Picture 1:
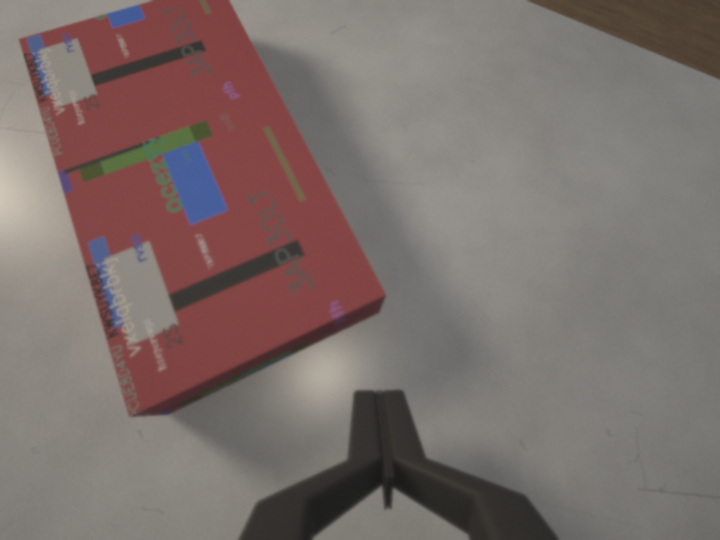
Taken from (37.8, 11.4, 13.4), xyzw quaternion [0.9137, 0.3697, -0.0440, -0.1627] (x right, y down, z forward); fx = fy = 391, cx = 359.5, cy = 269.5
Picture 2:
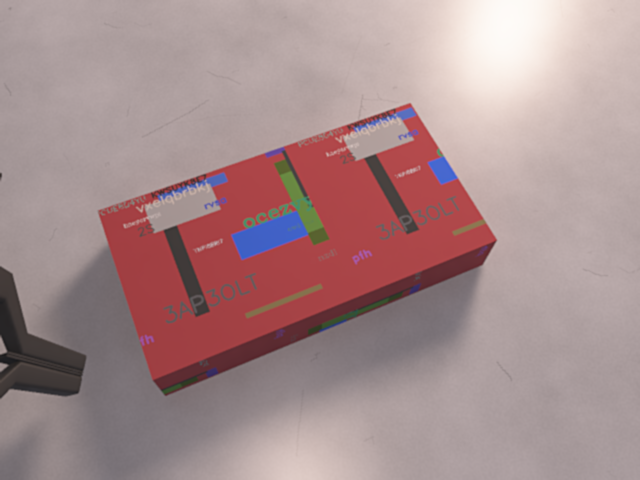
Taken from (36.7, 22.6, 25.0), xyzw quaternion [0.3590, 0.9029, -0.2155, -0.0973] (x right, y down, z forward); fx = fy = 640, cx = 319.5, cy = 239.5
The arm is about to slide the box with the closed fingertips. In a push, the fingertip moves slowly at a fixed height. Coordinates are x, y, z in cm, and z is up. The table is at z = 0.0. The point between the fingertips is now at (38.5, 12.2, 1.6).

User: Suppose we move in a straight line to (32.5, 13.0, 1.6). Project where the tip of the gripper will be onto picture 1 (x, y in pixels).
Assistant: (259, 249)

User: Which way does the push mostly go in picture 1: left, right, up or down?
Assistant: up

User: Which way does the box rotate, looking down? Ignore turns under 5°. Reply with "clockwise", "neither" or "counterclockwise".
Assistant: neither
